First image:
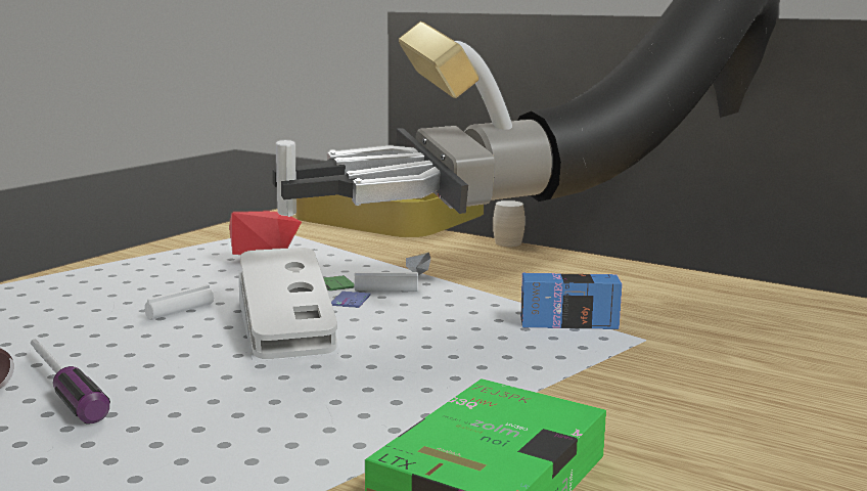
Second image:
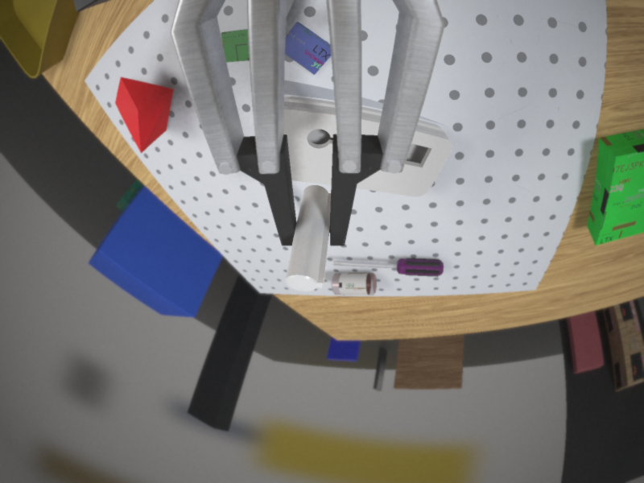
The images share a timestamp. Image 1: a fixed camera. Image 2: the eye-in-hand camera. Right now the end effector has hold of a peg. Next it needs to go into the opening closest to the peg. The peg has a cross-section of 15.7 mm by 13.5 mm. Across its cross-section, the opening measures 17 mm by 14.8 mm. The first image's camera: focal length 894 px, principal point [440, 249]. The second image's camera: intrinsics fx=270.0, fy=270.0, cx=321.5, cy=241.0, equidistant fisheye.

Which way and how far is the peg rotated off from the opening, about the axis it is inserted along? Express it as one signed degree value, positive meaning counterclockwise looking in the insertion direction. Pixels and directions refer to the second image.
+9°
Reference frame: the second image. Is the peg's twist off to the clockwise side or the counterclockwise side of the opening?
counterclockwise
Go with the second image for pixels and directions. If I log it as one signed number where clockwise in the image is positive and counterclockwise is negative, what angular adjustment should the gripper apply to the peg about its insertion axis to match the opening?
9°
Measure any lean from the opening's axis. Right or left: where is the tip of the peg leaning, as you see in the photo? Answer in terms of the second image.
right
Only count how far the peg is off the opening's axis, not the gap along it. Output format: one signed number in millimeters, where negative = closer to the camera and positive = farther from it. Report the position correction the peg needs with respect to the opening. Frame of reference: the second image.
-5
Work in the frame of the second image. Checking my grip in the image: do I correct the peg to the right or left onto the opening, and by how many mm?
Right, 1 mm
